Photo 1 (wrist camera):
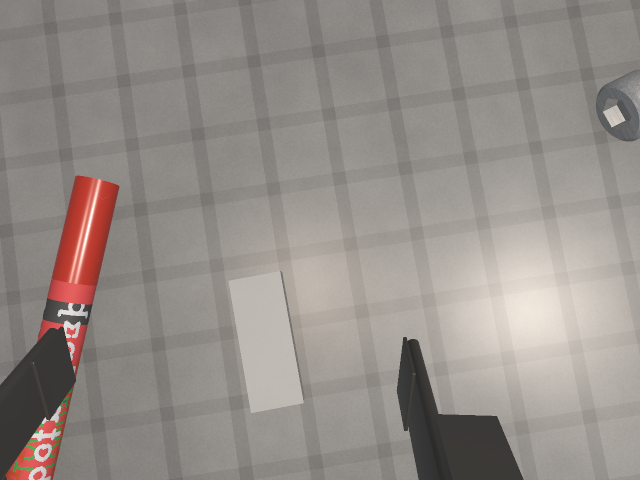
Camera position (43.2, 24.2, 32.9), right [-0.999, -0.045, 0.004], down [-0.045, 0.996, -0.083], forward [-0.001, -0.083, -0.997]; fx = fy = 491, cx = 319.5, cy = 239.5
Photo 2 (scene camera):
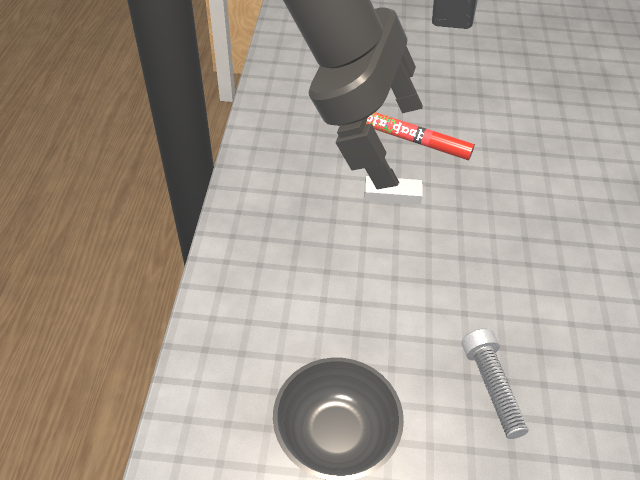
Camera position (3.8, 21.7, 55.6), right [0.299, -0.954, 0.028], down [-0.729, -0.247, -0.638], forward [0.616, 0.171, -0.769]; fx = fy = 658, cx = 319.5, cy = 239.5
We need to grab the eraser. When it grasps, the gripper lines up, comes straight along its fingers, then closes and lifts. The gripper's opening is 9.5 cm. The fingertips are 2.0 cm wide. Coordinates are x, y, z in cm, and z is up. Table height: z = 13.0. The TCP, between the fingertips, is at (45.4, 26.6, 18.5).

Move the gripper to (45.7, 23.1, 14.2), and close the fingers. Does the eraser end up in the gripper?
No.

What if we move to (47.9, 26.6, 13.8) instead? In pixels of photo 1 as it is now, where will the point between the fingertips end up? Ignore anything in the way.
(191, 336)

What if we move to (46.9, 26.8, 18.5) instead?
(185, 362)
